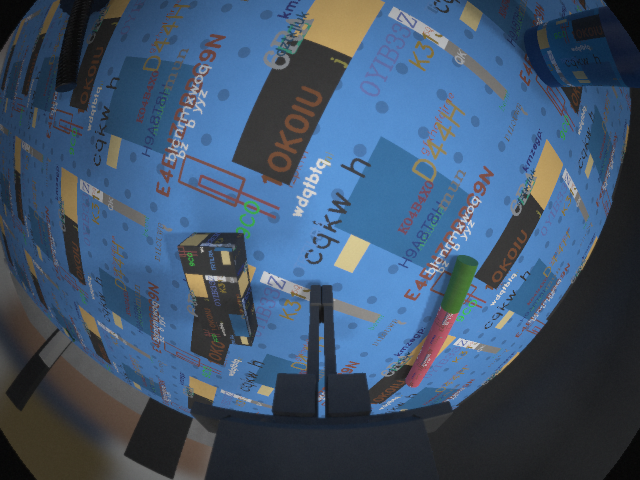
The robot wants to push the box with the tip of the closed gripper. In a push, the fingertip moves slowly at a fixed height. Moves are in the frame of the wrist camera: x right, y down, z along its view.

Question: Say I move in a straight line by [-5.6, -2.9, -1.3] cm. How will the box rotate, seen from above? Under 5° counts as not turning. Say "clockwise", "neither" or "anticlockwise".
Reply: anticlockwise

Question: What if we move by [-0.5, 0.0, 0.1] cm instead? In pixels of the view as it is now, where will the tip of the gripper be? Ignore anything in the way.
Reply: [313, 294]

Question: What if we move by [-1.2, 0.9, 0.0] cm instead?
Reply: [303, 308]

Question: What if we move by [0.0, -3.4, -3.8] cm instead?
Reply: [322, 242]
